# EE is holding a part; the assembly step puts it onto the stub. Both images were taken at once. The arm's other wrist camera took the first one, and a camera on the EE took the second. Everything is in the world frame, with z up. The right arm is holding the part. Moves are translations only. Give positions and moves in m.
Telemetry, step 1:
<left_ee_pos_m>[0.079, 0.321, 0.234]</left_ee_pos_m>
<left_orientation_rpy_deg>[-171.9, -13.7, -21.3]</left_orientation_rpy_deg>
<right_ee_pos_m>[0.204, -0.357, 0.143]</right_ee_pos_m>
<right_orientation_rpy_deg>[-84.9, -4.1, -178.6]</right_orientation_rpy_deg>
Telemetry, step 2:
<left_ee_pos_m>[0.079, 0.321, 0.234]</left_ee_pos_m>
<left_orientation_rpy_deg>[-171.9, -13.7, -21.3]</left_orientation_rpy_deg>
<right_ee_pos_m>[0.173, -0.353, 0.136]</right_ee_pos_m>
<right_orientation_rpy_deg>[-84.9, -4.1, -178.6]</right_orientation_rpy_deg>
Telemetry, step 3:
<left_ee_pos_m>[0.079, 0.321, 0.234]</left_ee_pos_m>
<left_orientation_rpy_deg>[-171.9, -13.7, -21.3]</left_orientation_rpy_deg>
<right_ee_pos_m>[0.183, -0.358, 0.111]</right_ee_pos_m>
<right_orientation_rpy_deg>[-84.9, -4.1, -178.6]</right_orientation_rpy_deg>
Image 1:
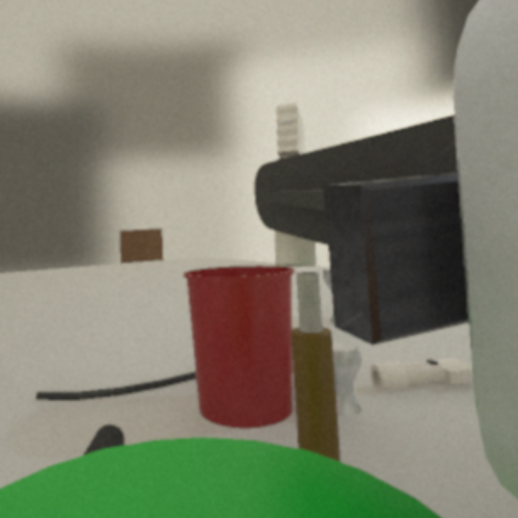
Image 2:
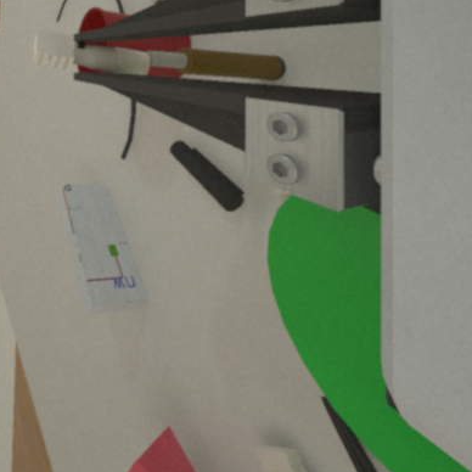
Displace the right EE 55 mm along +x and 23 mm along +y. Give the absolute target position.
[0.238, -0.335, 0.111]
